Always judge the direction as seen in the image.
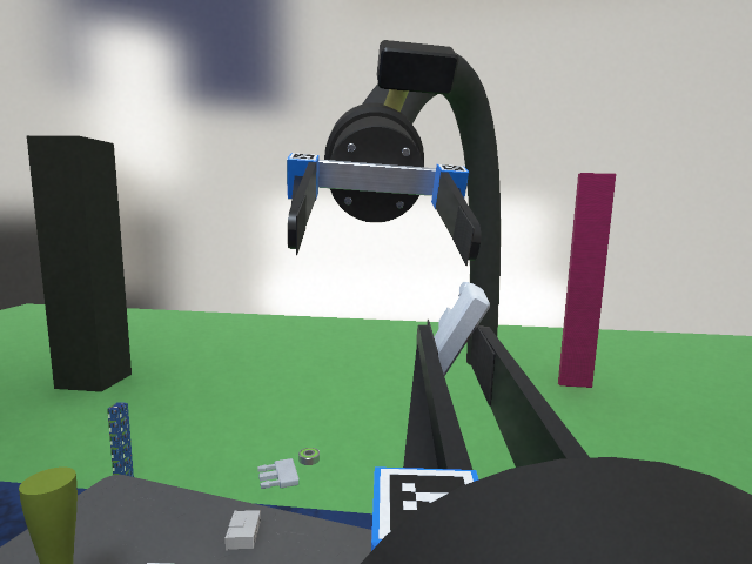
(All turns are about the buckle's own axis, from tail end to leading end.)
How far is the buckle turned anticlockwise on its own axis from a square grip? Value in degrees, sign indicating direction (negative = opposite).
-28
